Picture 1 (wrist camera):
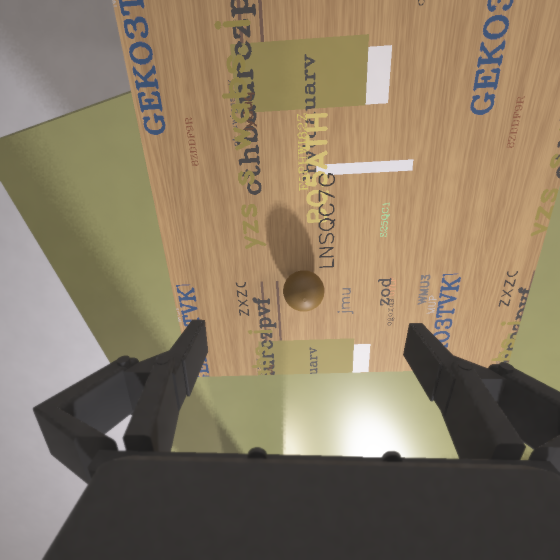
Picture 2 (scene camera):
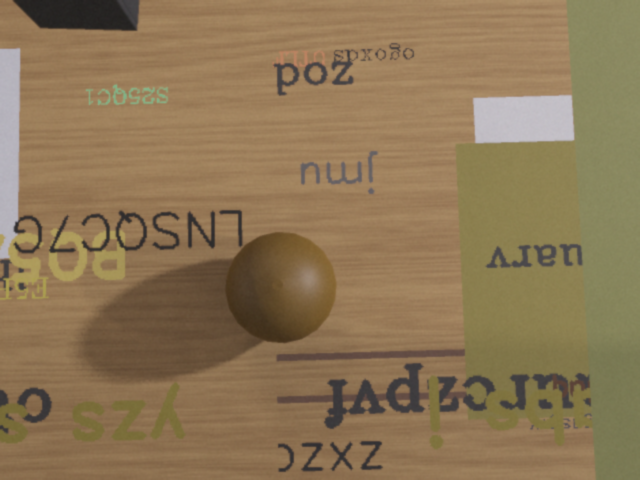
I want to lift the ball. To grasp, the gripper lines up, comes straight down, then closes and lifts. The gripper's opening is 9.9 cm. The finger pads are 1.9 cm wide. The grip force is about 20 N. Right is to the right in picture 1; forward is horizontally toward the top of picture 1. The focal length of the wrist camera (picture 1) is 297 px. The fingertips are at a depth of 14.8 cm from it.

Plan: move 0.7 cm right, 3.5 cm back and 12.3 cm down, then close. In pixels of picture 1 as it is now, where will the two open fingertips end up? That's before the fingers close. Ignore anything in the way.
(251, 295) and (358, 296)

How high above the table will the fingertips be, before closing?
2.1 cm

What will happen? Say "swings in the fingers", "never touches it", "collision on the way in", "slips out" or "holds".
holds

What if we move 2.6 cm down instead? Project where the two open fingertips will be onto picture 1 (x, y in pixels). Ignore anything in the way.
(217, 311) and (389, 314)

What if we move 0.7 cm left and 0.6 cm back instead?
(193, 346) and (389, 349)

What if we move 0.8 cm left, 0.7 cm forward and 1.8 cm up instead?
(177, 343) and (405, 347)

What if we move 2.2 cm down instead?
(215, 314) and (390, 317)

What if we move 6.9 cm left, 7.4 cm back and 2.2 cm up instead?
(80, 476) and (266, 481)

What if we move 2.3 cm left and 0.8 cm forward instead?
(159, 321) and (361, 324)

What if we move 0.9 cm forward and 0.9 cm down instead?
(209, 311) and (401, 314)

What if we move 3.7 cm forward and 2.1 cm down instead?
(210, 252) and (402, 254)
